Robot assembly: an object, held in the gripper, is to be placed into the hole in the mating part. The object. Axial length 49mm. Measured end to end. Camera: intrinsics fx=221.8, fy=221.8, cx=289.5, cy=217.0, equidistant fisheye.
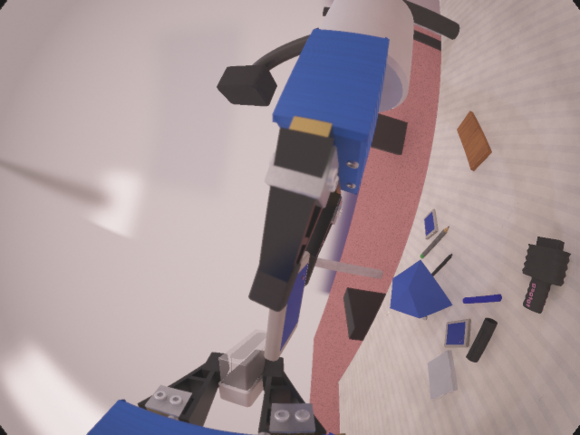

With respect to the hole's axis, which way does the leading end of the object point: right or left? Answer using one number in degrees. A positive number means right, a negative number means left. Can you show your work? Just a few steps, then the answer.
Leading end at (282, 340)
20 mm back along its center line: (287, 311)
If it were straight, that would be at (283, 307)
The difference has a component of 2.9 px right
At about 1.91 px/mm, that's 2.9 / 1.91 = 1.5 mm
Its rear end leans asin(1.5 / 20) = 4° that way, so its leading end points left
So: -4
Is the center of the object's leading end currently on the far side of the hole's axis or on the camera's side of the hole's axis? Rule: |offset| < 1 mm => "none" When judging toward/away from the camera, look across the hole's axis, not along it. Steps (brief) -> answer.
Leading end at (282, 340), hole at (251, 344)
Gap along the axis ≈ 5.9 mm
Pushed straight in, it lands at (282, 349)
Its miss has a component of 4.2 px towards the camera
Scale that way ≈ 0.76 px/mm
Offset = 4.2 / 0.76 = 5.5 mm
So: Camera's side
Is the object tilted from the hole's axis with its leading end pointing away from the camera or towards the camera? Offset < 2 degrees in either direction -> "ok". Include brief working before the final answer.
If it were straight, the object would be seen about 65° from end-on
It's seen about 51° from end-on
Its rear end leans 65 - 51 = 14° towards the camera, so its leading end points away from the camera
So: Away
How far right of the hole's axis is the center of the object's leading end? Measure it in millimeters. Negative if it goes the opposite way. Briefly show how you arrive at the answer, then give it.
Leading end at (282, 340), hole at (251, 344)
Gap along the axis ≈ 5.9 mm
Pushed straight in, it lands at (282, 349)
Its miss has a component of 30.7 px right
Scale that way ≈ 1.76 px/mm
Offset = 30.7 / 1.76 = 17.4 mm
So: 17.4
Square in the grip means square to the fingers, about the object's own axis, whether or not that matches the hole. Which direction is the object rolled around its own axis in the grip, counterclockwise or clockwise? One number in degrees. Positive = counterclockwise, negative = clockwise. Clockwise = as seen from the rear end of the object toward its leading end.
-2
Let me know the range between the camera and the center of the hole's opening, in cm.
13.6 cm
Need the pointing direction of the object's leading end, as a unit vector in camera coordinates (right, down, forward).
[-0.13, 0.98, 0.13]
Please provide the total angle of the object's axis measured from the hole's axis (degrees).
15 degrees
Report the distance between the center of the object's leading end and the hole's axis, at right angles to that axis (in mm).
18.3 mm
